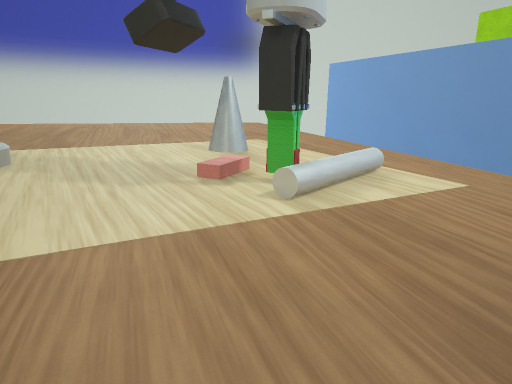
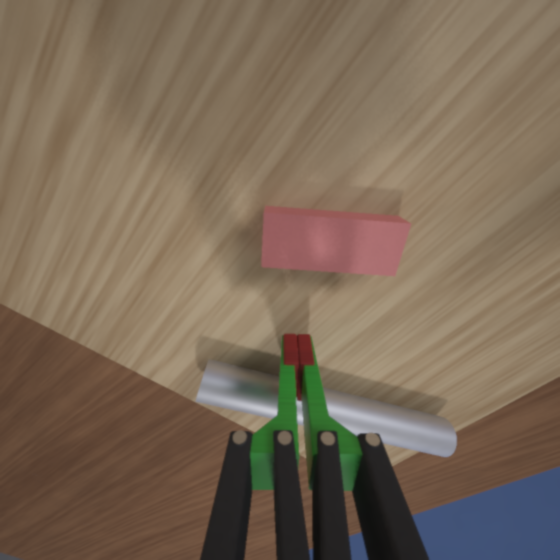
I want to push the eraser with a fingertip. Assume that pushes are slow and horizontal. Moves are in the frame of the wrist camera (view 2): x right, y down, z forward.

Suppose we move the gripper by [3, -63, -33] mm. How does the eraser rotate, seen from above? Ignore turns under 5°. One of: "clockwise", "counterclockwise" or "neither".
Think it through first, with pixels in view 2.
The push goes from [295, 352] to [307, 226].
In view 2, it goes mostly up.
The center of mass is at [330, 241].
The push's line passes left of the center of mass.
Pushing up, left of the center of mass, turns it clockwise.
Answer: clockwise
